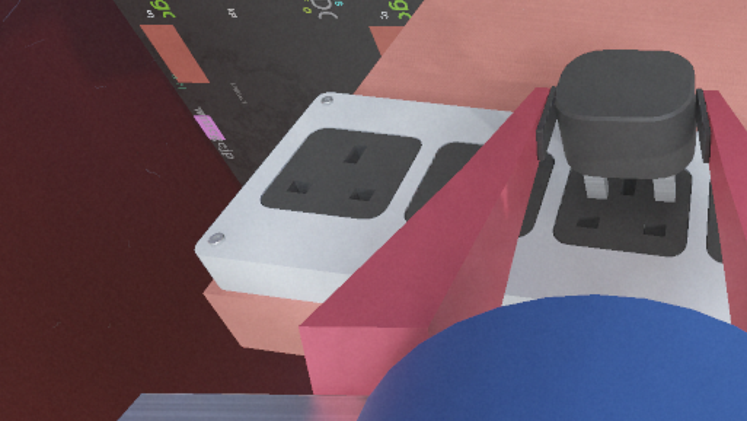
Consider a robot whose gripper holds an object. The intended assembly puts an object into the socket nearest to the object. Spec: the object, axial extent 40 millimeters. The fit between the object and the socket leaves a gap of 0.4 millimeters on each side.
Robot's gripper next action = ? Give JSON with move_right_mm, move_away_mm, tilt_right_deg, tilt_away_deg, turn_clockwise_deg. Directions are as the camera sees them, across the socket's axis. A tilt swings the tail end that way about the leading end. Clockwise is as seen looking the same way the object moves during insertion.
{"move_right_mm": -3.2, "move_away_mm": -4.6, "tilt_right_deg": 6, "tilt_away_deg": -2, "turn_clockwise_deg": 0}
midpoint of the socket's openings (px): (625,202)
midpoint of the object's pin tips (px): (635,174)
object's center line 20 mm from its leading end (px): (630,130)
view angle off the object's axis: 44°
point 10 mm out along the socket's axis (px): (626,182)
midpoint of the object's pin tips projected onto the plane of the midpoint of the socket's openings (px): (635,191)
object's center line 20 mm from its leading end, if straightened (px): (637,131)
